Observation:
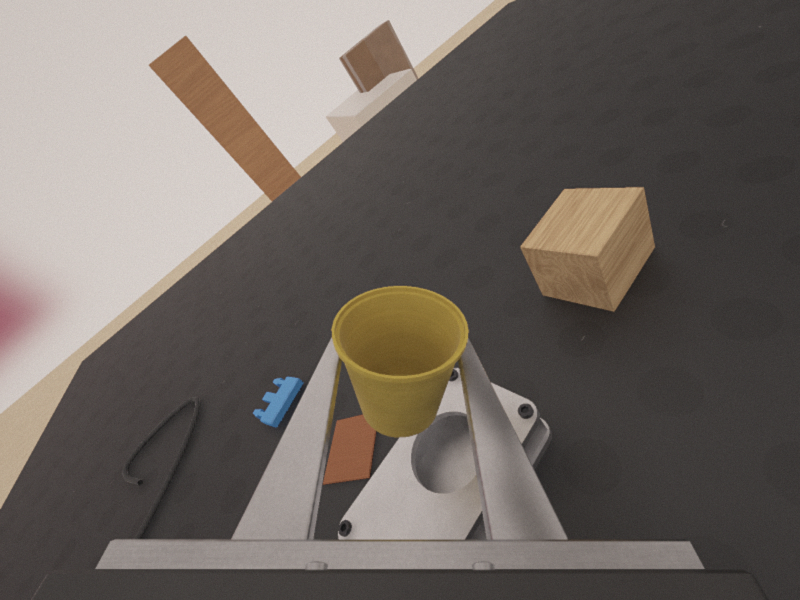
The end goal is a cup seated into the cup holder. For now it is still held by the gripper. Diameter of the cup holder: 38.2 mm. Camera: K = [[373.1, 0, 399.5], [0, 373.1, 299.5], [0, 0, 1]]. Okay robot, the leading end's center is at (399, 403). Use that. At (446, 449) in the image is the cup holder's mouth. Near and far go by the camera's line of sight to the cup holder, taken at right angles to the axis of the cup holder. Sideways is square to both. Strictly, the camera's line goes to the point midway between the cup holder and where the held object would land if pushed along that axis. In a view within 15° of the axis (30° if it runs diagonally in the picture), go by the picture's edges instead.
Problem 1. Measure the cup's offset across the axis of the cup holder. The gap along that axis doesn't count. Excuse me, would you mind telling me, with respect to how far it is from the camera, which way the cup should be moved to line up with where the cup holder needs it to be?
Nearer the camera

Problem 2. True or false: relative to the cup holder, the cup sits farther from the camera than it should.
True

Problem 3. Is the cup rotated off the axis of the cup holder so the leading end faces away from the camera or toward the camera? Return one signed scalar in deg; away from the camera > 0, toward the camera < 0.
18

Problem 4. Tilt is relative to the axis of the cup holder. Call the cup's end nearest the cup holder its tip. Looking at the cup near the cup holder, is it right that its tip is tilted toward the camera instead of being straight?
No

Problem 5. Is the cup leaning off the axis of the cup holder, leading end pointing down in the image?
Yes

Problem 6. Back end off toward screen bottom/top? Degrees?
Toward screen top, 26°

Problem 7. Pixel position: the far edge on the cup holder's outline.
(422, 427)

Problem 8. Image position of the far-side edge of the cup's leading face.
(379, 378)

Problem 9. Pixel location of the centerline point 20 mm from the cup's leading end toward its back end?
(399, 372)

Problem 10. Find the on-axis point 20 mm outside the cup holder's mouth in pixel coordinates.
(425, 430)

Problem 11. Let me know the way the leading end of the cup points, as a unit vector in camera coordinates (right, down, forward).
[0.00, 0.79, 0.62]

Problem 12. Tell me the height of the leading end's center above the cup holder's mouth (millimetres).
34.3

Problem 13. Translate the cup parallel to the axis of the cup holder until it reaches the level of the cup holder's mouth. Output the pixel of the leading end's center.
(437, 437)

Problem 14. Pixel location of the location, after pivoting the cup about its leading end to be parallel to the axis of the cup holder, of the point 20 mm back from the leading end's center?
(373, 378)
